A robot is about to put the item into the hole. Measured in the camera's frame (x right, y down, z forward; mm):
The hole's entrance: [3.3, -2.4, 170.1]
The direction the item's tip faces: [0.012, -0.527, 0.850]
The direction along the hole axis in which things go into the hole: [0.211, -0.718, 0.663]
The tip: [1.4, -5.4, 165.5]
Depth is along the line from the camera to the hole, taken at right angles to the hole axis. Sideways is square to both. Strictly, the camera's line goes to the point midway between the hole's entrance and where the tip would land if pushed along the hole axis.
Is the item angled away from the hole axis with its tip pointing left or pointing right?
left

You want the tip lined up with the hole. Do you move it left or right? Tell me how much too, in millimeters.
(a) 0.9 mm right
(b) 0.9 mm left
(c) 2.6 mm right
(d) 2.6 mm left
c

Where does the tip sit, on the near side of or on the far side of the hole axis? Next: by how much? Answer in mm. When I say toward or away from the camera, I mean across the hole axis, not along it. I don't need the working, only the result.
5.0 mm to the near side

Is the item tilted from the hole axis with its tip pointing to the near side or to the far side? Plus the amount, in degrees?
18 degrees to the far side
